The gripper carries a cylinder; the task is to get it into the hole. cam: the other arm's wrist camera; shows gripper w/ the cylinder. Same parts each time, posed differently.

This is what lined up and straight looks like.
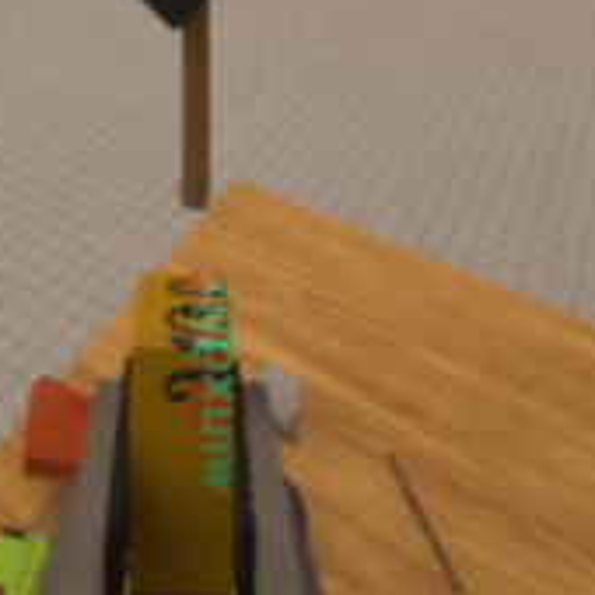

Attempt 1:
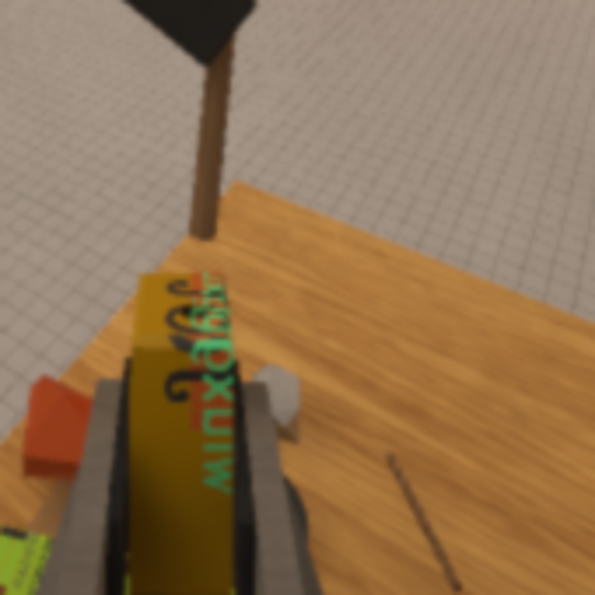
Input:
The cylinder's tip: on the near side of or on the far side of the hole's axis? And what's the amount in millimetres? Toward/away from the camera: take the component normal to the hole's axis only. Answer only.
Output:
1.7 mm to the far side
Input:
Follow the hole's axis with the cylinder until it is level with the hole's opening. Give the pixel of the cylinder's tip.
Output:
(201, 306)
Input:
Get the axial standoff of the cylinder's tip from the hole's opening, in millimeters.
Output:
11.9

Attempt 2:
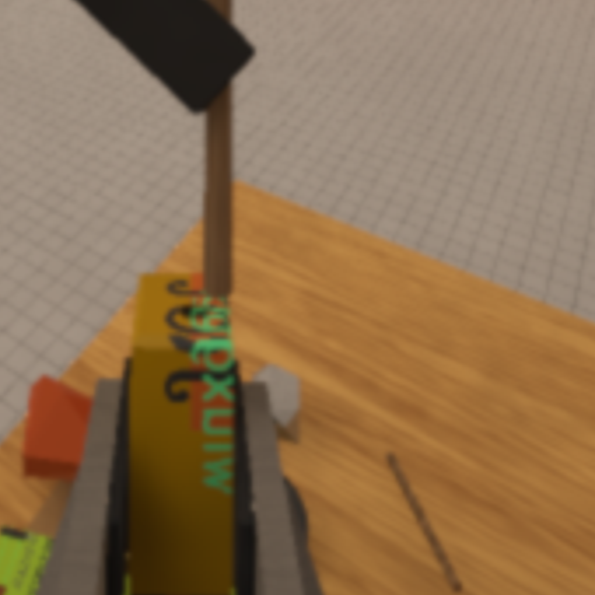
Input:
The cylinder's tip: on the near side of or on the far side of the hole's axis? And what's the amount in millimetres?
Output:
3.1 mm to the near side
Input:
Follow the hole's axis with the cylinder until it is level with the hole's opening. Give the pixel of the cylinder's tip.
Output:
(217, 323)
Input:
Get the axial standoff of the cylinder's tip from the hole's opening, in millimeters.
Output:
5.1

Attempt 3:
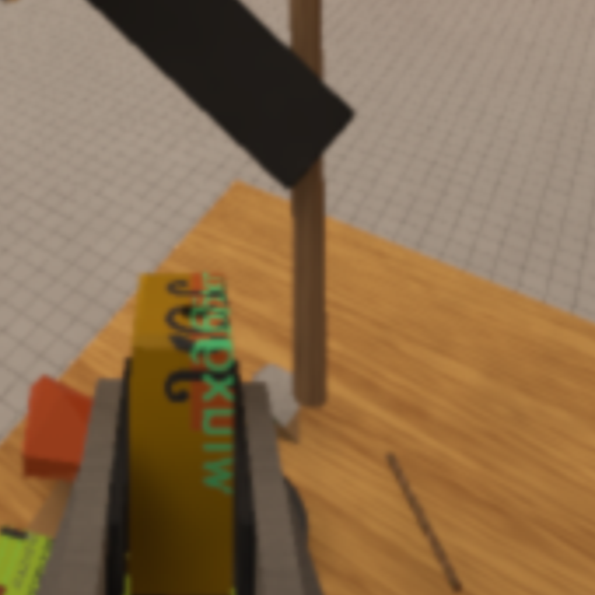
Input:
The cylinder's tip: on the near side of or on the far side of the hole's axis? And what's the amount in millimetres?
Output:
19.2 mm to the near side
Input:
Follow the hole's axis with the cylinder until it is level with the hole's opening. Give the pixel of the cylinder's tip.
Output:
(310, 398)
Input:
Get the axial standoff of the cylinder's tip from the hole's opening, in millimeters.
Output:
0.3

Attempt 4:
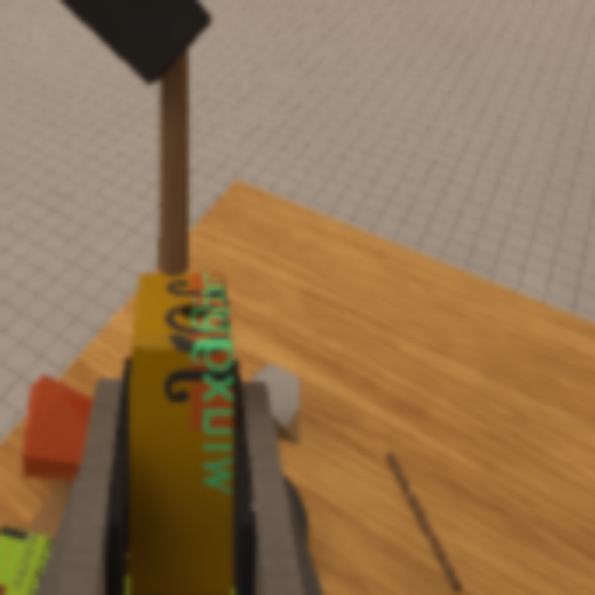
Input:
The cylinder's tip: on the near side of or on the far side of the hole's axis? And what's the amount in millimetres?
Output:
8.1 mm to the near side
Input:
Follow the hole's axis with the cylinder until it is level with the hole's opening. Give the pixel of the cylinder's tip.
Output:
(172, 341)
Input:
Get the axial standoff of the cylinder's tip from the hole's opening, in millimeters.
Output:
11.2

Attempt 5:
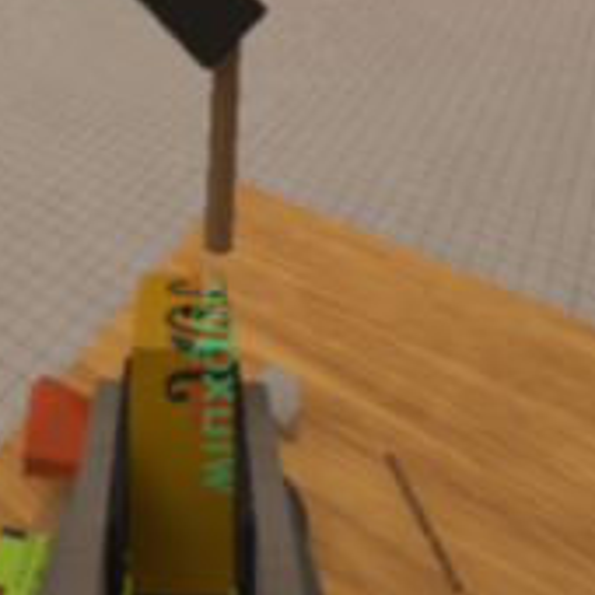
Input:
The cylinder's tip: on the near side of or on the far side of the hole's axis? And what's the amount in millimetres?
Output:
1.9 mm to the near side
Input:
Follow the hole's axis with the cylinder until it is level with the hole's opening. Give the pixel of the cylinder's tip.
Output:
(217, 319)
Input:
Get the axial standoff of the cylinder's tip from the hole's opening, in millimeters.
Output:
11.5

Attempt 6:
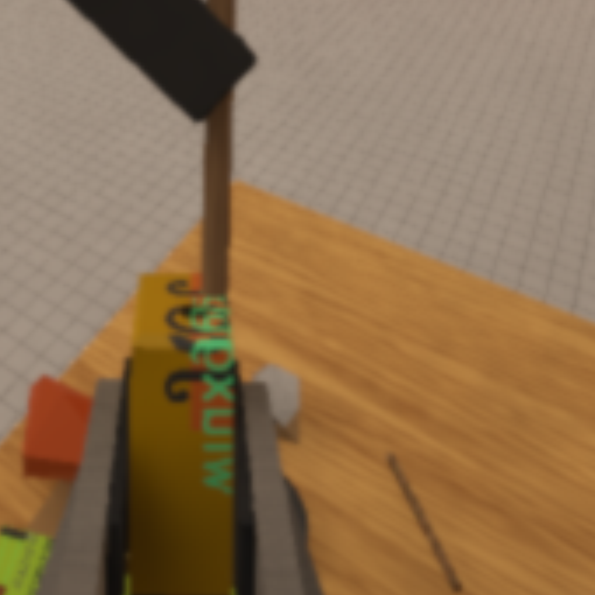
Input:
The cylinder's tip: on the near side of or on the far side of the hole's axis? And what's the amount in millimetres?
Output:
0.9 mm to the near side
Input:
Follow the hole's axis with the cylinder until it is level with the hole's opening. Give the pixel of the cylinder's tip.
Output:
(214, 315)
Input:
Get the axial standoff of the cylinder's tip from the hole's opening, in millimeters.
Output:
4.3

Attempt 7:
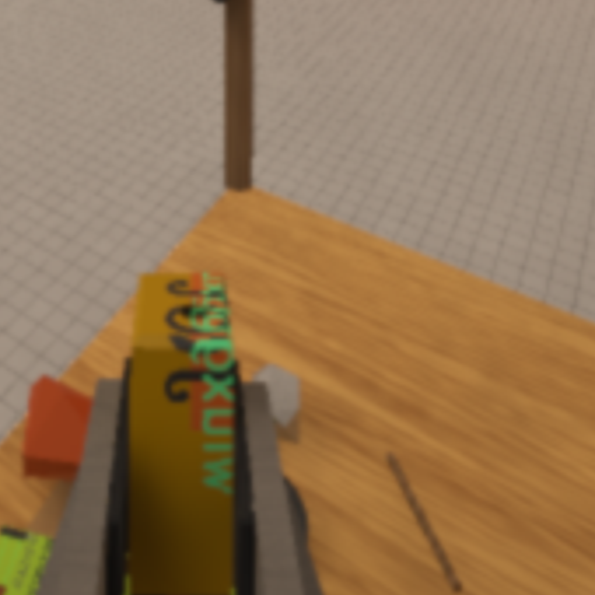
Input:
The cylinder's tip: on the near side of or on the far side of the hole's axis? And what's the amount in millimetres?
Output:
4.5 mm to the near side
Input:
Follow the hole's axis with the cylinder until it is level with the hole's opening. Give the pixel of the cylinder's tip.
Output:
(237, 329)
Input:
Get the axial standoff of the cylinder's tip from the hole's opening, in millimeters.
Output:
22.8
